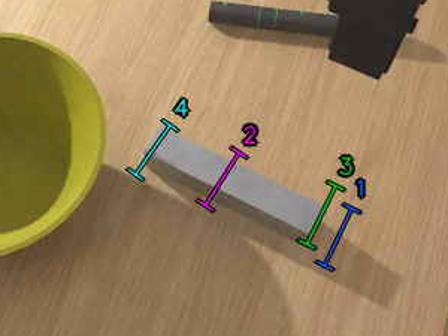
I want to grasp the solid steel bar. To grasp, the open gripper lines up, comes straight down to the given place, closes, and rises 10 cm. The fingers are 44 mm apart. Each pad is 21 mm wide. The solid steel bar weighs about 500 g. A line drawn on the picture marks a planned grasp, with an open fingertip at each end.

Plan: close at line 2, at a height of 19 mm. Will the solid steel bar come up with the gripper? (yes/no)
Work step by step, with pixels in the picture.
Open fingertips: (205, 205) and (239, 152)
Way in: clear.
The fingers overlap it by 5 mm from their tips.
Width at the pads: 22 mm
Once gripped, the pads press on it head-on.
Weight: about 500 g
Center of mass: (232, 186), 7 mm horizontally from the middle of where it's gripped
The pads can hold that.
Answer: yes
